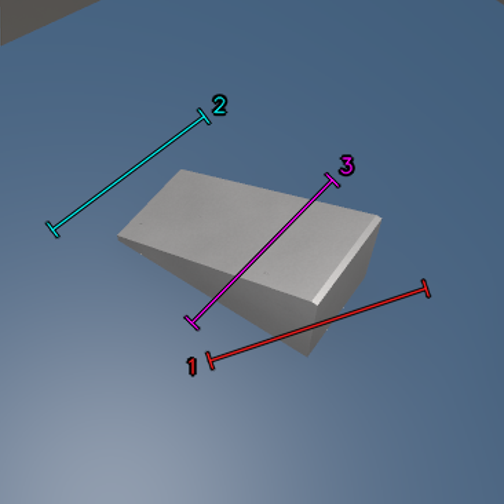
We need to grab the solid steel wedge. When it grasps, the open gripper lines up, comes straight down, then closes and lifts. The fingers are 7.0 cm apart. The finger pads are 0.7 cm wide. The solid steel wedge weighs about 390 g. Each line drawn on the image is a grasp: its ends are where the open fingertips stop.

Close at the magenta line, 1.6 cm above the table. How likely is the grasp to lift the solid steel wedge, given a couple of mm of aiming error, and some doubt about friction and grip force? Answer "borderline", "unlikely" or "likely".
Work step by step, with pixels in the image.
Open fingertips: [191, 322] and [332, 180]
Way in: clear.
The fingers overlap it by 0.8 cm from their tips.
Width at the pads: 3.5 cm
Once gripped, the pads press on it about 5° from head-on.
Weight: about 390 g
Center of mass: [266, 255], 0.1 cm horizontally from the middle of where it's gripped
The pads can hold that.
Answer: likely
